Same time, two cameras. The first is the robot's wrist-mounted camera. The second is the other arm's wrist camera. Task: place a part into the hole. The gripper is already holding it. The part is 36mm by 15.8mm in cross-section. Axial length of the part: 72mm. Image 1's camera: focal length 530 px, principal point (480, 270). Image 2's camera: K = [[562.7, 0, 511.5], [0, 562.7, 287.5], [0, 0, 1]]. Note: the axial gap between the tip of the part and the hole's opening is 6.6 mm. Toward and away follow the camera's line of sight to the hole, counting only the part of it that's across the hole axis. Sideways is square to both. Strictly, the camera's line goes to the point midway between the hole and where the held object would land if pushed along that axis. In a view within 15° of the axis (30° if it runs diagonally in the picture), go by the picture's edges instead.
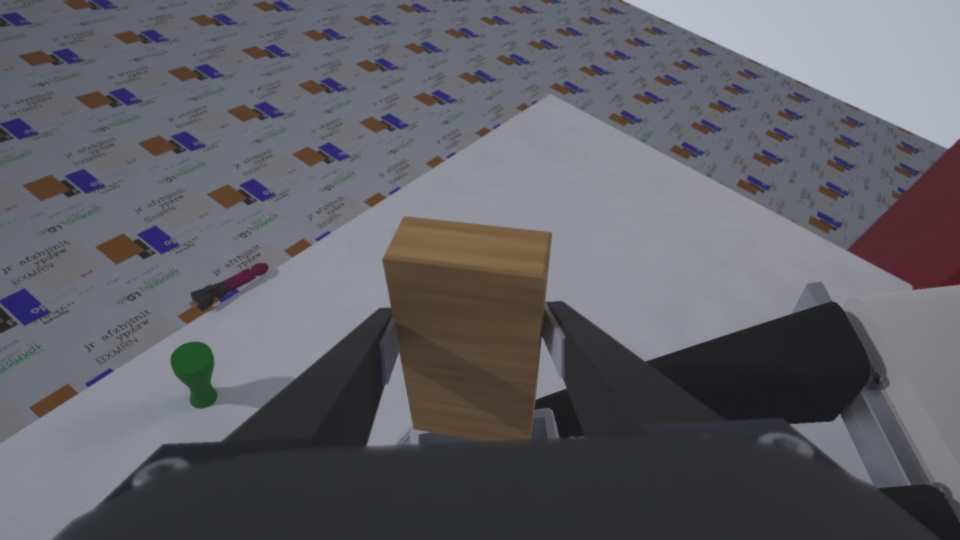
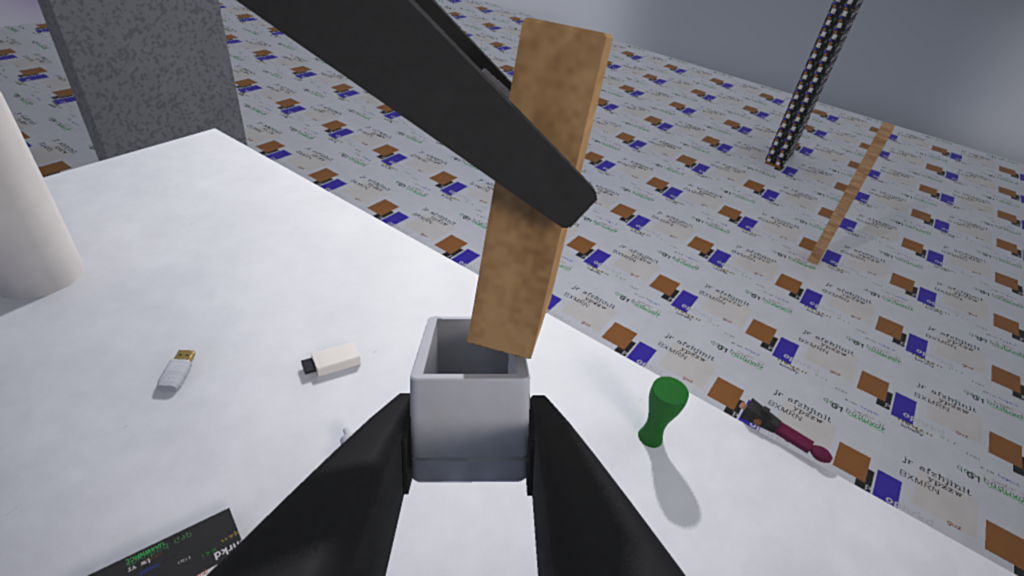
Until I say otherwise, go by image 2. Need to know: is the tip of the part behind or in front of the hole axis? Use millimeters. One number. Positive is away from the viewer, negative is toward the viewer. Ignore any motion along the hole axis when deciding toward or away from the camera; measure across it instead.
0.5
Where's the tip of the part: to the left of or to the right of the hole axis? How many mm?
10.9 mm right
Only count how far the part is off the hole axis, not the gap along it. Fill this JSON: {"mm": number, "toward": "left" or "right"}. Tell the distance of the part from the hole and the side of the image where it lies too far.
{"mm": 10.9, "toward": "right"}
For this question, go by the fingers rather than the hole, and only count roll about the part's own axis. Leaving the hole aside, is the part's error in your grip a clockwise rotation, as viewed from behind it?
Yes
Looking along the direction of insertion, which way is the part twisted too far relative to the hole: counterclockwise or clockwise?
clockwise
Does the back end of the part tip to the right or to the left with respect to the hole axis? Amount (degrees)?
9 degrees right
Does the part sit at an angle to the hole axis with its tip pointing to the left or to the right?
Left
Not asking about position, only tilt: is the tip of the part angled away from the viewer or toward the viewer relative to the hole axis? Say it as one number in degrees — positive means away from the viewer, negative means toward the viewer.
12
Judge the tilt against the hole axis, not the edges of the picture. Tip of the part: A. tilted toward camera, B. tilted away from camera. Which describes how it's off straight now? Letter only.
B
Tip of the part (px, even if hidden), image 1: (475, 417)
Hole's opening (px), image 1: (482, 459)
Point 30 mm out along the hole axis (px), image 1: (459, 422)
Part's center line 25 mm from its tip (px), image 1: (473, 369)
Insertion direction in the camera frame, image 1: [0.21, 0.61, 0.77]
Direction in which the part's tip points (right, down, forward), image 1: [0.01, 0.74, 0.68]
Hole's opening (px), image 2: (472, 342)
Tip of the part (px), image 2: (513, 319)
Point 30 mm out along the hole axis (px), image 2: (472, 231)
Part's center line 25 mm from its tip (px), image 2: (531, 231)
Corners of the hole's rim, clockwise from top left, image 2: (437, 318), (509, 319), (517, 374), (422, 373)
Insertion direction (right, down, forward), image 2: [-0.02, 0.97, 0.25]
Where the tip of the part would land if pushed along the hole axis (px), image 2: (512, 342)
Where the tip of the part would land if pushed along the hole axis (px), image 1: (479, 425)
